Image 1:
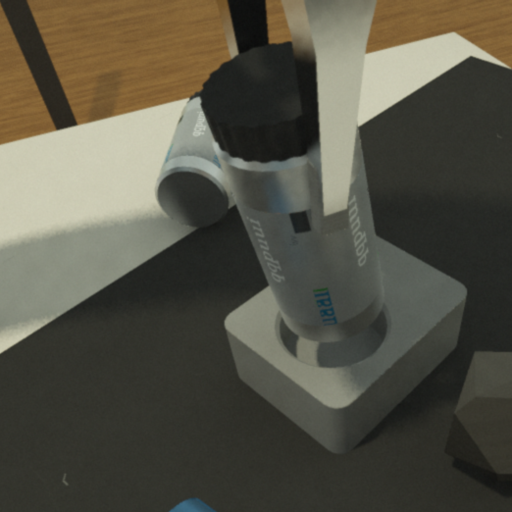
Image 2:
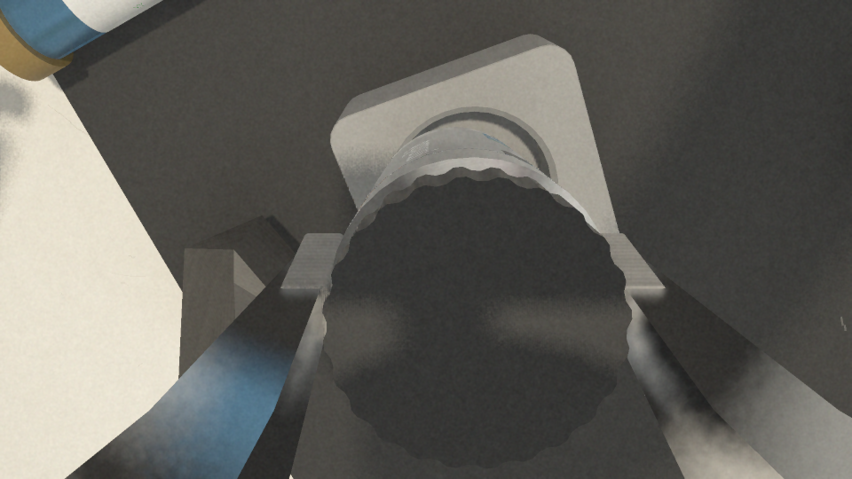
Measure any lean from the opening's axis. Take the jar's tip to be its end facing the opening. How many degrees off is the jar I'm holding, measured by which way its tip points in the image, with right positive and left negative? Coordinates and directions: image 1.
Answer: 8°
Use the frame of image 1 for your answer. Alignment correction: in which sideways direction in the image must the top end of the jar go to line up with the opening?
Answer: Right
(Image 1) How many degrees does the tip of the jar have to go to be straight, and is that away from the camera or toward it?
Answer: 5°, toward the camera
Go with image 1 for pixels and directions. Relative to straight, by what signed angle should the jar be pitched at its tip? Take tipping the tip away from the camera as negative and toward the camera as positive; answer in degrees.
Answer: +5°
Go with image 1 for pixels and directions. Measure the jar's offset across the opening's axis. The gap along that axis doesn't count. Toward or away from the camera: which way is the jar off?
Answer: Toward the camera
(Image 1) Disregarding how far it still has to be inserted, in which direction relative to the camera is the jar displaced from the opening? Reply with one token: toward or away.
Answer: toward
